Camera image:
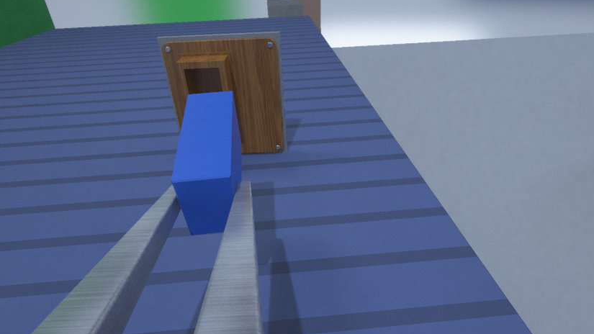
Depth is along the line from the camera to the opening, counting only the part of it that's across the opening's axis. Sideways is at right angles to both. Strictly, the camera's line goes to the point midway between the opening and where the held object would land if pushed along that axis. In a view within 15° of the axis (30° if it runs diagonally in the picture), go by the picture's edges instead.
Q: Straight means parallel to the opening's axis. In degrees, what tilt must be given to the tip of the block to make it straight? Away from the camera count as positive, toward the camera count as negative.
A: +6°
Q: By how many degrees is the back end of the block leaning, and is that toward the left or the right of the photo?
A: 11°, toward the right.
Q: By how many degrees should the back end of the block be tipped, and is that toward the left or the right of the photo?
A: 11°, toward the left.
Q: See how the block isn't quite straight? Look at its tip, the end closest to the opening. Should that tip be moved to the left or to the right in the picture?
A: Right
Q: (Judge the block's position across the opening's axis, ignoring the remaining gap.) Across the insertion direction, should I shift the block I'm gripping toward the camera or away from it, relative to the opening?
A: I should shift it away from the camera.
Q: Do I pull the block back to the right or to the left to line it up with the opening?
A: left
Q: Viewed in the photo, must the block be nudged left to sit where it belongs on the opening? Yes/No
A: Yes
